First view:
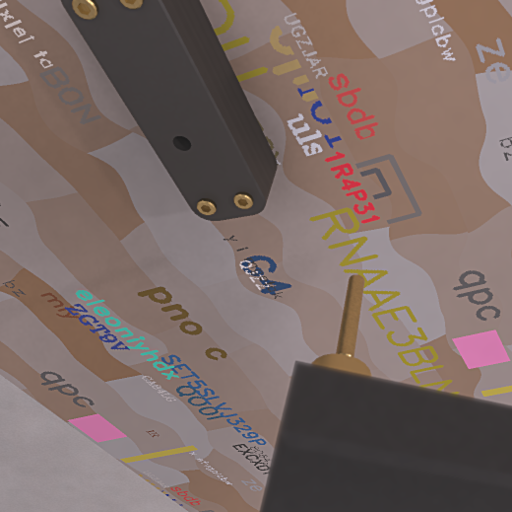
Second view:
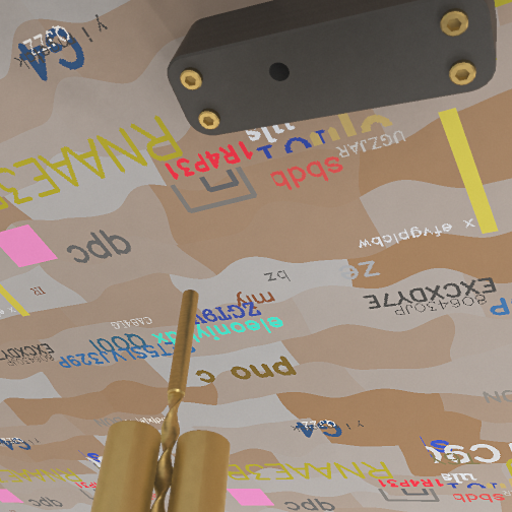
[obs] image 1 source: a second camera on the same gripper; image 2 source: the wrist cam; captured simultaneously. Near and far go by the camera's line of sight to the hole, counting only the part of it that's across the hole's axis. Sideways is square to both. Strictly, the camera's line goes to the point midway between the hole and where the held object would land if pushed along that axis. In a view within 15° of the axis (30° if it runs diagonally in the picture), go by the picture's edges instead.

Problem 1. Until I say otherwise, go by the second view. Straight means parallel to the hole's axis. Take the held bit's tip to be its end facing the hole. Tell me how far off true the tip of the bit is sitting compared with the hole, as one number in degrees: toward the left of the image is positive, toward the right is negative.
9.9°
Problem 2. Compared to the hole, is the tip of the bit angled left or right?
Left.
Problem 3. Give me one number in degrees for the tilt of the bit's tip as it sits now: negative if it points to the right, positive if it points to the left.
+9.9°
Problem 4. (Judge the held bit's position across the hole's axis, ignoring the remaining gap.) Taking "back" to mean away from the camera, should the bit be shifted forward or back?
forward
